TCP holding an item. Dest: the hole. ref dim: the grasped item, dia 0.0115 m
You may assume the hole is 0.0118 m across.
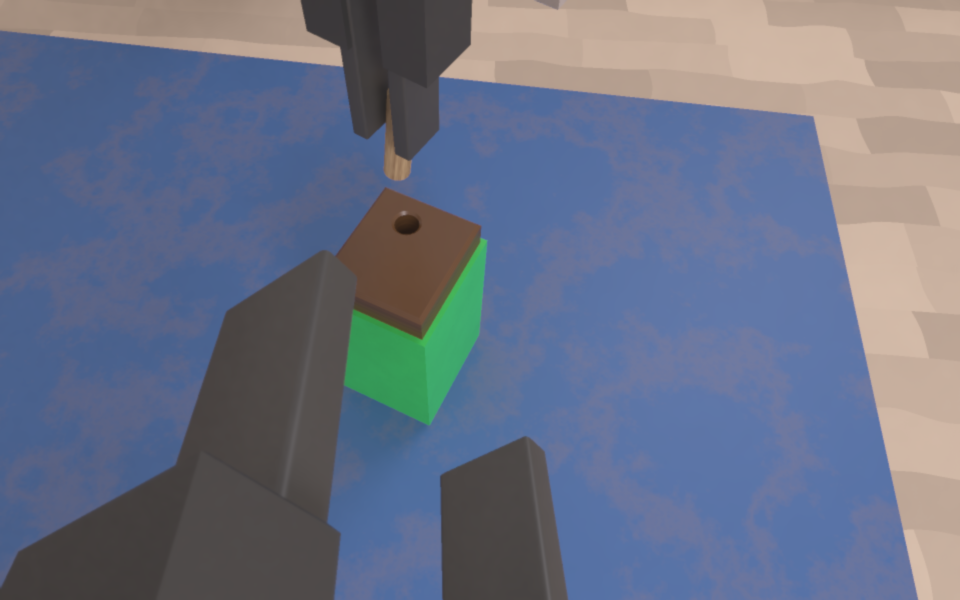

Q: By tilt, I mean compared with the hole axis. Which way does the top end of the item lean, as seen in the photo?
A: Right
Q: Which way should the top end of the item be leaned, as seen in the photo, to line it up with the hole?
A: Left
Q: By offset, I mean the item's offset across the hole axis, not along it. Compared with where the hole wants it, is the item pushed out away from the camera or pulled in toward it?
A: Pushed out
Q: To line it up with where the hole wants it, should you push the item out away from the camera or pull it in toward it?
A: Pull in
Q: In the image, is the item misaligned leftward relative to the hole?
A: Yes
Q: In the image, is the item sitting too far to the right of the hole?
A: No
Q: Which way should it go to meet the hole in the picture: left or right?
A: Right
